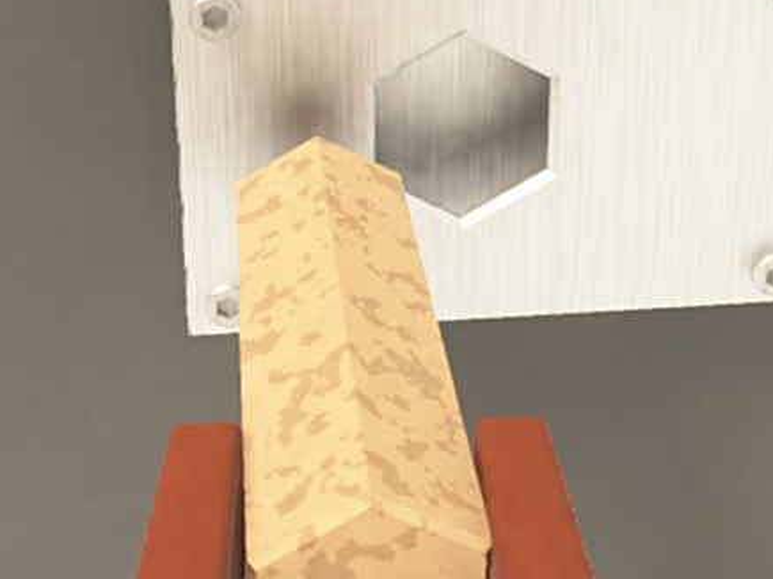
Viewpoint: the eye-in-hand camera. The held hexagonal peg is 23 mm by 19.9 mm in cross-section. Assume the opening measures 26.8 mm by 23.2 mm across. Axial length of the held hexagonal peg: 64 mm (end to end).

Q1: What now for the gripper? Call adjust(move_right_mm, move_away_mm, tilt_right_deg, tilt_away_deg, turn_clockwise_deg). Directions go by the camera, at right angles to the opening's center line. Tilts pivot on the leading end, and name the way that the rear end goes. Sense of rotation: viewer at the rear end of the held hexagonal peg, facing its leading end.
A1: adjust(20.2, -1.1, 0, 0, 0)
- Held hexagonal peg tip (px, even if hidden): (318, 218)
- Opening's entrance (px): (463, 131)
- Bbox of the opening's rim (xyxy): [374, 41, 552, 217]
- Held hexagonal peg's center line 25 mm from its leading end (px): (334, 335)
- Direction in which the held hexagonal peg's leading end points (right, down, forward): [-0.09, -0.32, 0.94]
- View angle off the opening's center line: 28°
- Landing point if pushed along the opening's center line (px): (313, 173)
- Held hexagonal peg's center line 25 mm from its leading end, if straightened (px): (332, 335)
